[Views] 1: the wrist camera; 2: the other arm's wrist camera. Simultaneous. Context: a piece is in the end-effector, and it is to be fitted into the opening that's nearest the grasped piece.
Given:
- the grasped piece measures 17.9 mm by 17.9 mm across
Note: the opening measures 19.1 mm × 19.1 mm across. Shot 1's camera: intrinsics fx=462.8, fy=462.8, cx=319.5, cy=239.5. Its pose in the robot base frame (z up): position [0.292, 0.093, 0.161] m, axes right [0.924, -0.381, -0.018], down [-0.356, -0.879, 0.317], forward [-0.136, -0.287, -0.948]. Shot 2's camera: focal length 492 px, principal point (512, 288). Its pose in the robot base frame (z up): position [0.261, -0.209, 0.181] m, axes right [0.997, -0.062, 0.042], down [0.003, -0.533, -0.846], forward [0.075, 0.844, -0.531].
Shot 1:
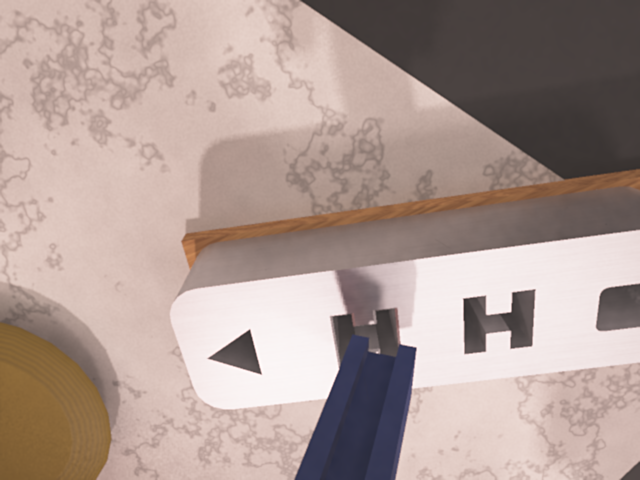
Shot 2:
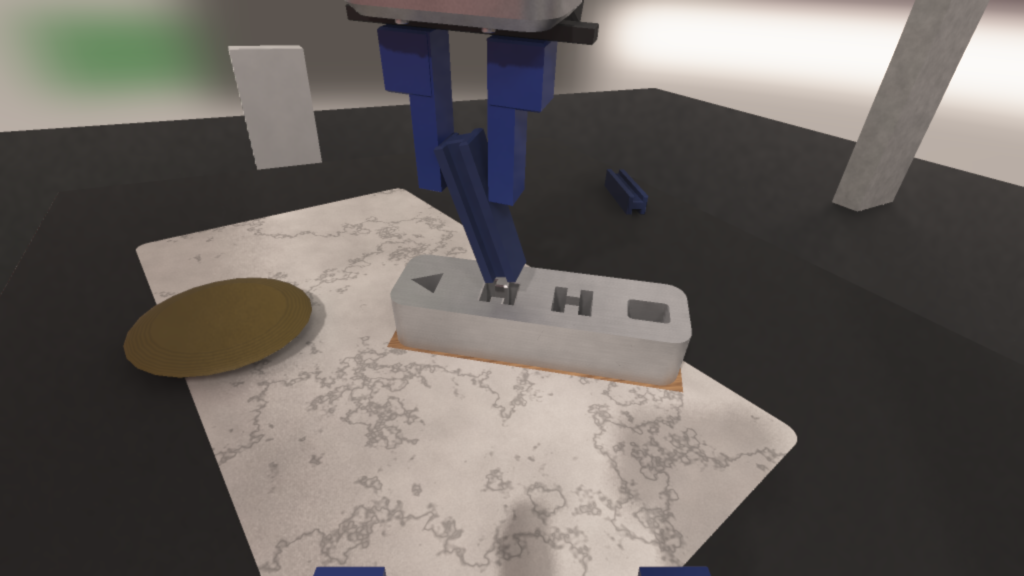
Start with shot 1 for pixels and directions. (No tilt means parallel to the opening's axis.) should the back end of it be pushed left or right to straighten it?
right

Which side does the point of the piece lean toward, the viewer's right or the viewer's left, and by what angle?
The viewer's right, 18°

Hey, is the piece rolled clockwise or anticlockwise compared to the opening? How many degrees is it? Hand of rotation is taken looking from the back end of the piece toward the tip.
Clockwise, 9°

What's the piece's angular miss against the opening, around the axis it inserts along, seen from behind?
9 degrees clockwise

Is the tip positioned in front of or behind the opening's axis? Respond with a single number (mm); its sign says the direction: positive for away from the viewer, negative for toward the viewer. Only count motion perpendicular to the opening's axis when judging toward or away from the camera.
-0.2

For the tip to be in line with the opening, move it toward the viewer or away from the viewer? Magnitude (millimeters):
Away, 0.2 mm

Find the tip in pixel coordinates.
(383, 363)

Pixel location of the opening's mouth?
(366, 339)

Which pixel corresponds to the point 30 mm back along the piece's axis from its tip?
(358, 449)

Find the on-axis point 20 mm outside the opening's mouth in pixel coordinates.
(373, 384)

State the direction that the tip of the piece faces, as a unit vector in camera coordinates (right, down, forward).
[0.31, -0.44, 0.85]

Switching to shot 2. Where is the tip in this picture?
(506, 273)

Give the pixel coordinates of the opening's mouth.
(499, 291)

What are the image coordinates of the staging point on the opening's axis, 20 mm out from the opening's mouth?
(499, 261)

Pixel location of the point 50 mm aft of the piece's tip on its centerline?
(476, 189)

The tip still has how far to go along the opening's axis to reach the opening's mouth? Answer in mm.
12.3 mm

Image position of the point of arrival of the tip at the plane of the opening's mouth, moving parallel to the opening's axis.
(506, 291)

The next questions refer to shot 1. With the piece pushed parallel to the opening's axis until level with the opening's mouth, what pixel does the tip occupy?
(378, 336)
